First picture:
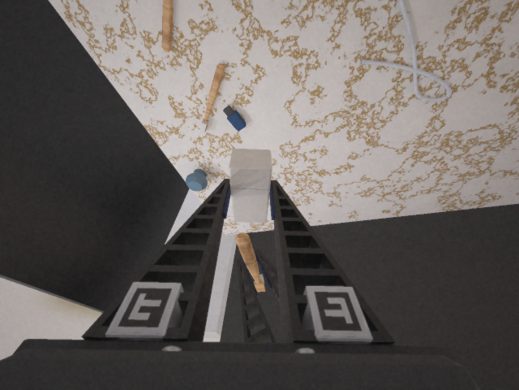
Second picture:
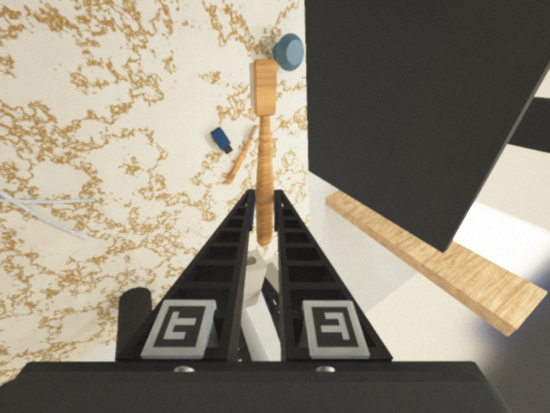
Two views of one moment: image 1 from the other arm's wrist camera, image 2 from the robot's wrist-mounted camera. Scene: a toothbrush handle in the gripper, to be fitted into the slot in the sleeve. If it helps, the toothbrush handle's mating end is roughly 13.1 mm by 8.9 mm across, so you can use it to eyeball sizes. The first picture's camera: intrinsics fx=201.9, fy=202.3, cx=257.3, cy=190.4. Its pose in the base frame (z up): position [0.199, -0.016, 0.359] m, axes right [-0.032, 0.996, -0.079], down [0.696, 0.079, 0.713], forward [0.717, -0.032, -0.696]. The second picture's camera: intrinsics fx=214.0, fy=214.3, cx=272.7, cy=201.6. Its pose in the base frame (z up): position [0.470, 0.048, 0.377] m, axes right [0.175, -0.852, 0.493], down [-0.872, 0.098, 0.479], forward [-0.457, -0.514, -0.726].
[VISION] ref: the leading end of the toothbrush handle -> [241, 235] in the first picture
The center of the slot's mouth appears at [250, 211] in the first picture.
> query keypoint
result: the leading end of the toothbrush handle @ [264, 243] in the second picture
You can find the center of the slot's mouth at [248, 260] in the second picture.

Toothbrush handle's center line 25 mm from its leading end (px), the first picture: [246, 249]
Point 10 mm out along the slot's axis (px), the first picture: [250, 218]
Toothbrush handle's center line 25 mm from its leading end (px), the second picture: [264, 220]
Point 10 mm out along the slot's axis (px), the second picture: [250, 252]
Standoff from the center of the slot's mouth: 25.0 mm
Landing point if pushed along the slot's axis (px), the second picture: [259, 264]
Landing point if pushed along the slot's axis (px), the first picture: [240, 217]
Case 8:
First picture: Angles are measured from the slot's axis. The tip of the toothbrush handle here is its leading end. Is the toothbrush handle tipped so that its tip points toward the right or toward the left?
Its tip points toward the left.
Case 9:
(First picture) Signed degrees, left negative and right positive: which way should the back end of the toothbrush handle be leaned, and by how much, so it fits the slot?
-11°
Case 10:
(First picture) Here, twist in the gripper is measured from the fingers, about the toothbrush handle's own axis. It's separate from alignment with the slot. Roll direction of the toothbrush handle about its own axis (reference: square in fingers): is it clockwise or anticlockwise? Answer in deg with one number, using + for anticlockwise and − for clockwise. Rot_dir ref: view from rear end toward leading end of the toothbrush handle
24
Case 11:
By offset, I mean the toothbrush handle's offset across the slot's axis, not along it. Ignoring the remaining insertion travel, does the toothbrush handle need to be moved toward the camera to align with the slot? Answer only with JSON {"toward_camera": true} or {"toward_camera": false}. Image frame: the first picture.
{"toward_camera": false}
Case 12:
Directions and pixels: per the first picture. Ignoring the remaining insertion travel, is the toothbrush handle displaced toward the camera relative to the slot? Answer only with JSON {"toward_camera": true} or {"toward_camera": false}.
{"toward_camera": true}
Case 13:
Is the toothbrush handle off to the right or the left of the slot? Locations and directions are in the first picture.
It's off to the left.
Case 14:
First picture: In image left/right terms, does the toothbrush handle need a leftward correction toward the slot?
No
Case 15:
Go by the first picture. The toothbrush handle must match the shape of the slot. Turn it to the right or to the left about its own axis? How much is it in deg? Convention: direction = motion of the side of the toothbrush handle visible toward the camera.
Left, 1°
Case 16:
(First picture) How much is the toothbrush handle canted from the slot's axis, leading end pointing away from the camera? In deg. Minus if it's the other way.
1
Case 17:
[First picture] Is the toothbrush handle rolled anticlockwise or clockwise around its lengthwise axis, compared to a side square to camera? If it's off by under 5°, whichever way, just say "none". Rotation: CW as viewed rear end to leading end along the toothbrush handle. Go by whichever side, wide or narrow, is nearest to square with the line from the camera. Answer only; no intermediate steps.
Anticlockwise
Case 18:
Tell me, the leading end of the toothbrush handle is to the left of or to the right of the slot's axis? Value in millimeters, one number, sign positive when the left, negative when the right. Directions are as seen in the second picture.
-10.2
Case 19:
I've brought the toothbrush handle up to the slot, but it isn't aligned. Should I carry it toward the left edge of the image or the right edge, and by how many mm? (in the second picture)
The left edge, 10.2 mm
